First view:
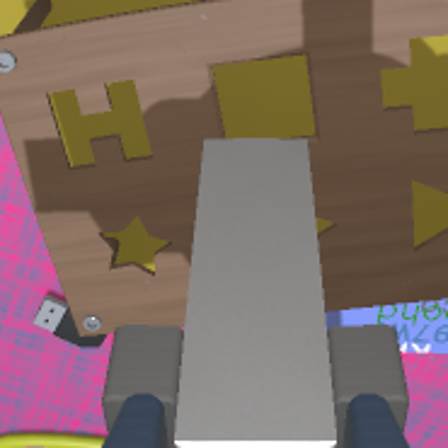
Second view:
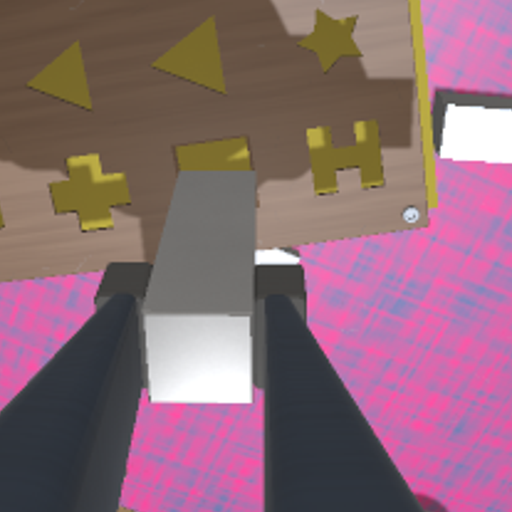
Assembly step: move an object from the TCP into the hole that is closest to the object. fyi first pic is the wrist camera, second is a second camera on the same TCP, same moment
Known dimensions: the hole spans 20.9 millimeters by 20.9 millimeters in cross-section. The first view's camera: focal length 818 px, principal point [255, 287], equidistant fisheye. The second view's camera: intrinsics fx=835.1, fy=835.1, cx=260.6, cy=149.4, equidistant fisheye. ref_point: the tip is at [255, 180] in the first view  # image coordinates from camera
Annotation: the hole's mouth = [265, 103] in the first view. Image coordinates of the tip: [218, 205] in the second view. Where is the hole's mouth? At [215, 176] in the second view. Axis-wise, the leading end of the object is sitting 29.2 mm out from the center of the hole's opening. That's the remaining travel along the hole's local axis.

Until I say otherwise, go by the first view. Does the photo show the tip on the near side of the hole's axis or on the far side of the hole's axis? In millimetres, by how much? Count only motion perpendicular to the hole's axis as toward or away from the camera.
2 mm to the far side

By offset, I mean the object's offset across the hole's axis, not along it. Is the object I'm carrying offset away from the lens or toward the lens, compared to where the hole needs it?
It's offset away from the lens.

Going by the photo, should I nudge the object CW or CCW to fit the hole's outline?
Nudge it 8° CCW.

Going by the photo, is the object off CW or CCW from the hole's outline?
It's off 8° CW.
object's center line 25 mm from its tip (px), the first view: [255, 257]
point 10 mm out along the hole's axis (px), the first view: [265, 124]
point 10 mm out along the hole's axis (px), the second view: [214, 188]
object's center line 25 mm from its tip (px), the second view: [213, 245]
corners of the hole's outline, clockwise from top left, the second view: [175, 148], [245, 138], [256, 204], [187, 213]
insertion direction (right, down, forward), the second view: [-0.01, -0.31, 0.95]
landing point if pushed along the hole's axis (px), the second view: [222, 168]
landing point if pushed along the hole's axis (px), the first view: [256, 113]
